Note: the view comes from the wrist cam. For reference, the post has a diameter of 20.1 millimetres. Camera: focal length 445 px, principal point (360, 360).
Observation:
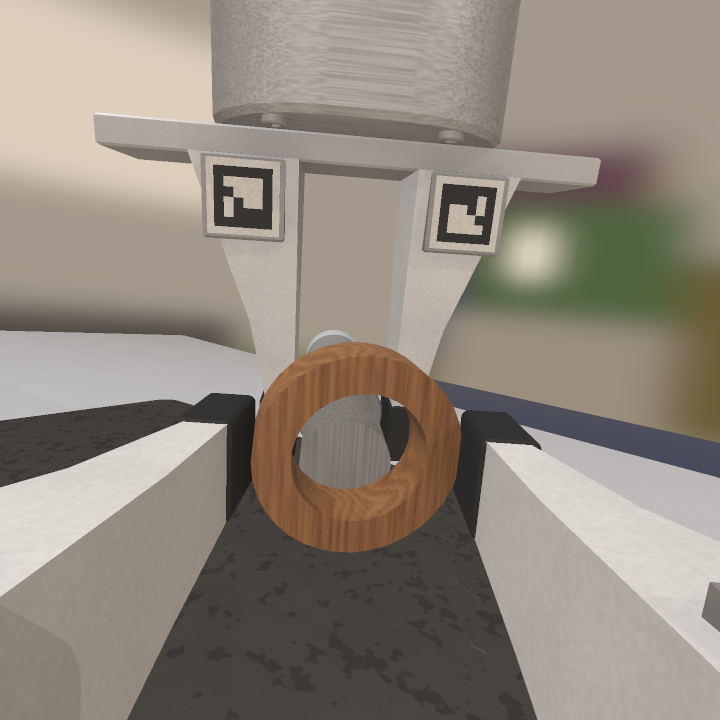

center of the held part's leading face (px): (350, 434)
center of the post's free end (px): (345, 464)
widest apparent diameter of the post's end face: 91 px
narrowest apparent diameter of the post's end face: 84 px
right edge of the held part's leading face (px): (440, 417)
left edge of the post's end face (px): (299, 471)
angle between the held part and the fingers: 12°
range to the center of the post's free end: 10.0 cm
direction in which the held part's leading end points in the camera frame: [-0.18, -0.25, 0.95]
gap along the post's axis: 4.8 mm
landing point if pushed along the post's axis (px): (349, 425)

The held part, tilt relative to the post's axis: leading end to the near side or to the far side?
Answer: near side

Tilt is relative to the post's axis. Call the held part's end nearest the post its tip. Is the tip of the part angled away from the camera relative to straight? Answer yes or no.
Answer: no

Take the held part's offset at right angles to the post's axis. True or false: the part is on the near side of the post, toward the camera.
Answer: True

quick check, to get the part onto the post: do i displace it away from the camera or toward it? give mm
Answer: away from the camera, 8.9 mm

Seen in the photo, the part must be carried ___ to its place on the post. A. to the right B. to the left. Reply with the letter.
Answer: B

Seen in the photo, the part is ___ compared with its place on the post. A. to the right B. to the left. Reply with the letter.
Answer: A

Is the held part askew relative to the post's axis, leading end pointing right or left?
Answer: left

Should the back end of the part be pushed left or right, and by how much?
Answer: Left, 6°
